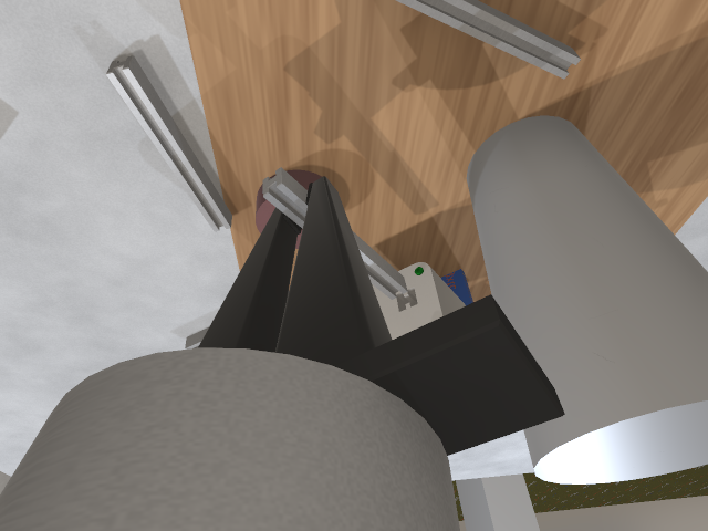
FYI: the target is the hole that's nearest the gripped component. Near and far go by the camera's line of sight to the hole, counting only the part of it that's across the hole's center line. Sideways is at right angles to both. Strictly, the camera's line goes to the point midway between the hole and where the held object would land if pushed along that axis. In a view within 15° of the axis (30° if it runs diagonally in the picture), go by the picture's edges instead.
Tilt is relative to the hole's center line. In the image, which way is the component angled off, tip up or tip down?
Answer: Tip up
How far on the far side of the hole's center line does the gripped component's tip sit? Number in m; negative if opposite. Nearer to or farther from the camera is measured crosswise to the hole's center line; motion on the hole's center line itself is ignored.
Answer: 0.001
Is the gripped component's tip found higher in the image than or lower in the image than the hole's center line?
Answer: higher
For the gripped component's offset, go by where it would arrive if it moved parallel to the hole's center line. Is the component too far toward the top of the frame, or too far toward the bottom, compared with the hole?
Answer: Too far toward the top
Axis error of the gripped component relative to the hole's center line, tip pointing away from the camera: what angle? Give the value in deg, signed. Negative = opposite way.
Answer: 0
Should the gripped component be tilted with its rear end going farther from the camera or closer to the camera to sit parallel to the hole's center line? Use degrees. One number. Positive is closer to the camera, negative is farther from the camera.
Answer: 0
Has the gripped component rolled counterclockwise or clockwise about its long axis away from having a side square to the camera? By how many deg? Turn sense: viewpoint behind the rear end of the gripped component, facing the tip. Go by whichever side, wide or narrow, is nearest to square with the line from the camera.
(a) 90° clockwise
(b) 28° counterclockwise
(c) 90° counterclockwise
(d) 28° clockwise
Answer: d
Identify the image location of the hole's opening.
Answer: (406, 299)
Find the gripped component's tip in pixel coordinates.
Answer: (398, 288)
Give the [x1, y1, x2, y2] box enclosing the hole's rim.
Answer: [396, 287, 417, 311]
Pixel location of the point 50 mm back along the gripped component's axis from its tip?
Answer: (328, 229)
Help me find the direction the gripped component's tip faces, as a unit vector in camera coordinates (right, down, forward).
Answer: [0.58, 0.47, 0.67]
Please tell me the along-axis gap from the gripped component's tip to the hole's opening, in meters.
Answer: 0.008 m
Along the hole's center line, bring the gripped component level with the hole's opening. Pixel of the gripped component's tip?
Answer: (407, 296)
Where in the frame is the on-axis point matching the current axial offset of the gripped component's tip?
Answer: (397, 291)
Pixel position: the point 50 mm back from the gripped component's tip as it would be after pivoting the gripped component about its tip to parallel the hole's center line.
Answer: (331, 227)
